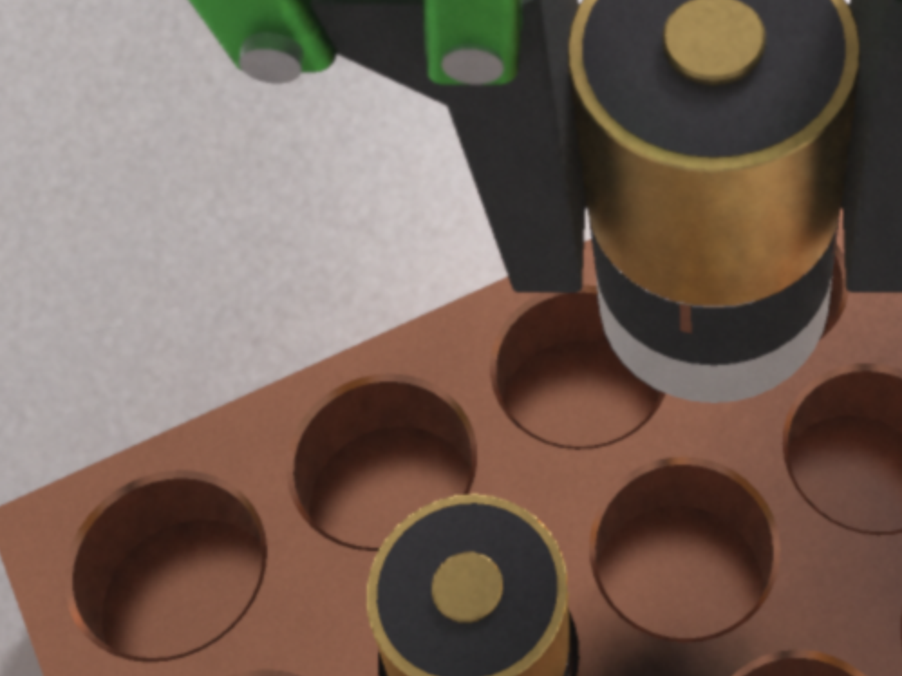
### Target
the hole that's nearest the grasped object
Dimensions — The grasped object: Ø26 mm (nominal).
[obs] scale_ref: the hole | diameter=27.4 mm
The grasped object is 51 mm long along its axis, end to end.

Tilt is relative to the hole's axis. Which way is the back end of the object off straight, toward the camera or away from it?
Toward the camera, by 2°.
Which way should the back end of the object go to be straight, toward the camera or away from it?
Away from the camera, by 2°.
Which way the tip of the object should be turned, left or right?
It should be turned to the left.
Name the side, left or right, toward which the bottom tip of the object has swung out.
right
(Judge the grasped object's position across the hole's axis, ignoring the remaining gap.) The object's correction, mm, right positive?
1.4 mm
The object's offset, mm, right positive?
-1.4 mm
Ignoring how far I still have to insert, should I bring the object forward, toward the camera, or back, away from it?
I should bring it forward.
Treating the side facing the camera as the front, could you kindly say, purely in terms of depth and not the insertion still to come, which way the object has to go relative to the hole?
Toward the front
